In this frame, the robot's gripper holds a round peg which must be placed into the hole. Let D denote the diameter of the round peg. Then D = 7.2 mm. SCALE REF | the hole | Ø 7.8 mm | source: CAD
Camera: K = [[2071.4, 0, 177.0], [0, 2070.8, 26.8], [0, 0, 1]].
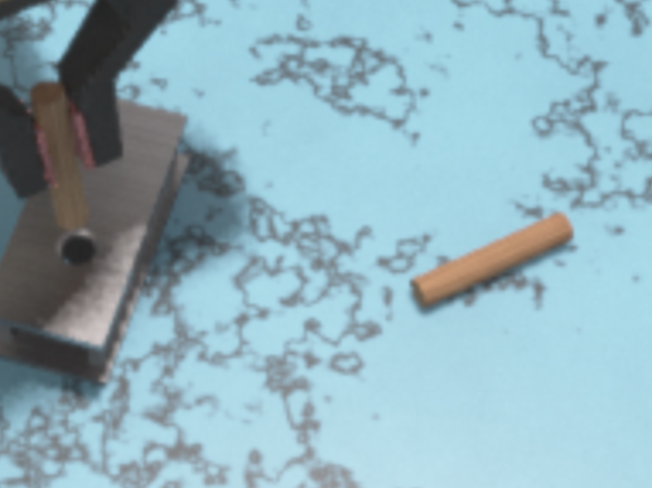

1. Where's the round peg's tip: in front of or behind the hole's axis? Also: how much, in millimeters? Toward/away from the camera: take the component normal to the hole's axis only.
behind, 1.1 mm
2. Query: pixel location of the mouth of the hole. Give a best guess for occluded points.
(77, 247)
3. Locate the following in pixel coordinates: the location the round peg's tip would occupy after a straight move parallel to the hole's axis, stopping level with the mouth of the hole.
(75, 243)
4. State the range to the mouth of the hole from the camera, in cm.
46.2 cm
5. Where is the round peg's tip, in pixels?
(72, 217)
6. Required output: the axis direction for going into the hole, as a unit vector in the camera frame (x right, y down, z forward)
[0.02, 0.61, 0.79]
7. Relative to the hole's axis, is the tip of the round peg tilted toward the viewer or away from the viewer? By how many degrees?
toward, 9 degrees
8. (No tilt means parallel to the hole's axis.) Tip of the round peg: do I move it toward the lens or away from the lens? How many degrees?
Away from the lens, 9°
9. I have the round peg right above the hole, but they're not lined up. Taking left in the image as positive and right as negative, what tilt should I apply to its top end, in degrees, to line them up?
-3°
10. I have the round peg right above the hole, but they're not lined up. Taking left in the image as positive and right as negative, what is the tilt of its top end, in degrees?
3°
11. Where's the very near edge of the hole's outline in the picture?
(79, 262)
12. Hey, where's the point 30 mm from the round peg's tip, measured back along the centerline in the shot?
(53, 123)
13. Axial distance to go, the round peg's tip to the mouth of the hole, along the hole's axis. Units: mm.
10.8 mm
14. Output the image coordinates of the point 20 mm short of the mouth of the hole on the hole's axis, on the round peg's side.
(71, 198)
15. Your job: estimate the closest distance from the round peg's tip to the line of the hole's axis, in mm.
1.2 mm
